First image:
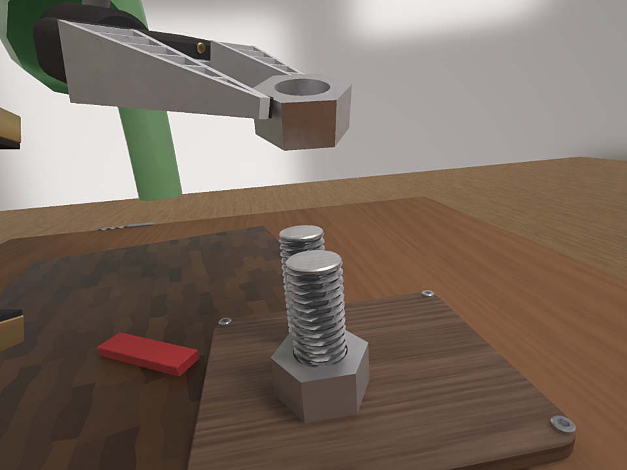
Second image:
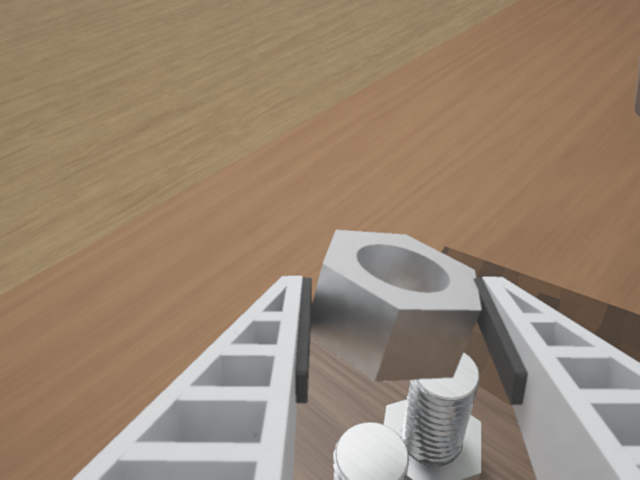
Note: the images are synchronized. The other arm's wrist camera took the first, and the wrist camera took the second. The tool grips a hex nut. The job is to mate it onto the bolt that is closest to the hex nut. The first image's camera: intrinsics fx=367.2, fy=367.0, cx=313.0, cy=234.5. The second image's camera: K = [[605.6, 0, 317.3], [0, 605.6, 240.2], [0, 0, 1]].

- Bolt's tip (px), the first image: (301, 231)
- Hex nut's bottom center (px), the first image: (303, 131)
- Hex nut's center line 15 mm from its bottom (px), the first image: (302, 92)
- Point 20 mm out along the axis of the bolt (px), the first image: (297, 185)
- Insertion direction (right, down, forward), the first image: [0.07, 0.95, 0.30]
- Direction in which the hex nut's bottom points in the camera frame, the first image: [0.00, 0.78, 0.62]
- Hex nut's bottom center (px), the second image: (381, 333)
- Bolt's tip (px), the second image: (372, 454)
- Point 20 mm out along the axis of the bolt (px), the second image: (376, 410)
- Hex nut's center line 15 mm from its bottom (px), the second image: (400, 275)
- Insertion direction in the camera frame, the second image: [0.01, 0.75, 0.66]
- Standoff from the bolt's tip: 41.5 mm
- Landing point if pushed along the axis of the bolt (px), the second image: (371, 435)
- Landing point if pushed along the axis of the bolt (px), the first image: (310, 232)
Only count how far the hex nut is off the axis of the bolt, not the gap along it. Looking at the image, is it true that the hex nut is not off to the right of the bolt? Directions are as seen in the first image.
No
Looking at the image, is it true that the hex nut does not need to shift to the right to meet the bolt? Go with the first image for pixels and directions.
Yes
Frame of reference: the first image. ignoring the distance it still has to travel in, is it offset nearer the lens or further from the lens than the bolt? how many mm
nearer the lens, 3.7 mm
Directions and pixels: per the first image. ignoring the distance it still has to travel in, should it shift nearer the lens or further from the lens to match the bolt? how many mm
further from the lens, 3.7 mm
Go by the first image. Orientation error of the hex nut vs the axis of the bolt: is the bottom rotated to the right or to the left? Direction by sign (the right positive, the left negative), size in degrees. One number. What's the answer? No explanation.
-3
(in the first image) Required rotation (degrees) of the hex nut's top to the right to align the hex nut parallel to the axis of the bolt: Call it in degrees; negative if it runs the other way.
-3
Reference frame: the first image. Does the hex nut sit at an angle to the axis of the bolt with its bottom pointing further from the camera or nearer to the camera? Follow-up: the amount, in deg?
Further, 21 degrees
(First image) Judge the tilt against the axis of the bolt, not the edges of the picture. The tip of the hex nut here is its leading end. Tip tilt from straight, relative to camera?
21° away from the camera.
